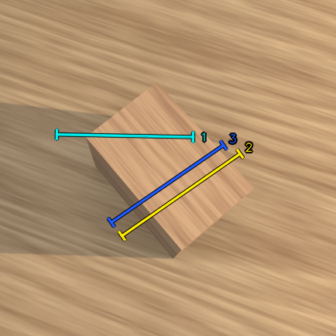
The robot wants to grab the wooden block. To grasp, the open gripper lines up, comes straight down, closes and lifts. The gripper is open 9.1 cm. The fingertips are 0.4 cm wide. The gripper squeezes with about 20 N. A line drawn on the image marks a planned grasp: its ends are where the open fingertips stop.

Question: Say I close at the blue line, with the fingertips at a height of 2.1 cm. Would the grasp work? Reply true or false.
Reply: true
